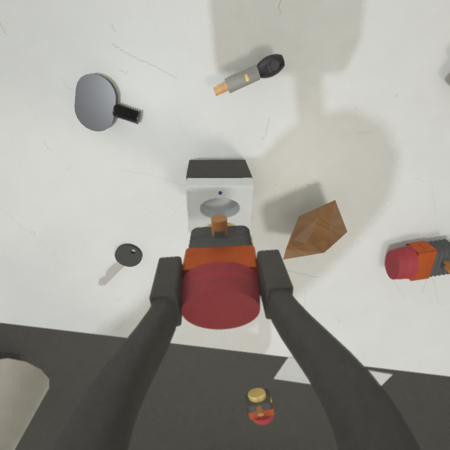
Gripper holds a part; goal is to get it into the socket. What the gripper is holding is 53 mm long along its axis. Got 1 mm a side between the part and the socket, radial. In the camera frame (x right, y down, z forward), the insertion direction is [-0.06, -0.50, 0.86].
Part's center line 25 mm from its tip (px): [220, 260]
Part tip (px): [220, 230]
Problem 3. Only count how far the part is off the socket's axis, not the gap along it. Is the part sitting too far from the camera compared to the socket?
Yes
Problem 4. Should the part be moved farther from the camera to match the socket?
No
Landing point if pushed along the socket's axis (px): [219, 217]
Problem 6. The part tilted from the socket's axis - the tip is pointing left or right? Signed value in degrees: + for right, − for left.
+2
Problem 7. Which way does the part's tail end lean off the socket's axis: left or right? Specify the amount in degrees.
2 degrees left
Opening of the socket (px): [220, 208]
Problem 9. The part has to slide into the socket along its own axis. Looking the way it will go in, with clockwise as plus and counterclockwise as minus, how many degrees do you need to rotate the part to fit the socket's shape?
+3°
